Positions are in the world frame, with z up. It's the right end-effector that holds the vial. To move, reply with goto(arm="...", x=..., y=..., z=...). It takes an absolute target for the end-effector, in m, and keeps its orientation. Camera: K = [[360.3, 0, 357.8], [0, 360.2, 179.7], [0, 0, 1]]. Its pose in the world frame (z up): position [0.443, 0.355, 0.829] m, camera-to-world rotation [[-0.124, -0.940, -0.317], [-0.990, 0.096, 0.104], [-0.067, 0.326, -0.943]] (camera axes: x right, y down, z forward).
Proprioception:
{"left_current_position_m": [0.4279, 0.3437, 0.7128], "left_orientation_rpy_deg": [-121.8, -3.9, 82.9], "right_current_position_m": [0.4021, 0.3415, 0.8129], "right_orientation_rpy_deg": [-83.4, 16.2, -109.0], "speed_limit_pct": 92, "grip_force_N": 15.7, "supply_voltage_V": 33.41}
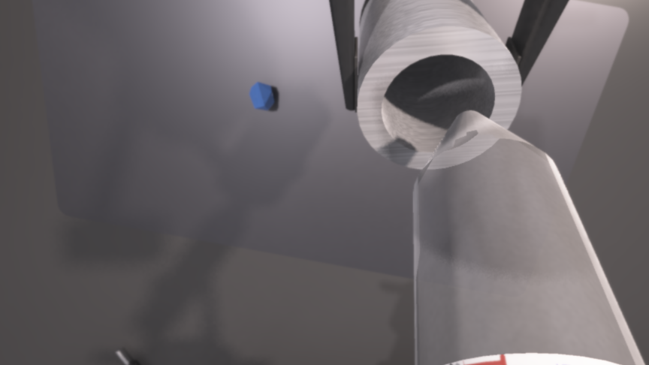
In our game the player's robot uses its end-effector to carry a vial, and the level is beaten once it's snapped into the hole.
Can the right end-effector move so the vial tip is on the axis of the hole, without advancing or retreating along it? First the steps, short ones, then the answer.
Now at [0.4021, 0.3415, 0.8129]
Move by [-0.0026, 0.0054, -0.0011]
x: 0.4021 - 0.0026 = 0.3995
y: 0.3415 + 0.0054 = 0.3469
z: 0.8129 - 0.0011 = 0.8118
Answer: goto(arm="right", x=0.3995, y=0.3469, z=0.8118)
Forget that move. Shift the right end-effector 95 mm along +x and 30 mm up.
goto(arm="right", x=0.4971, y=0.3415, z=0.8429)
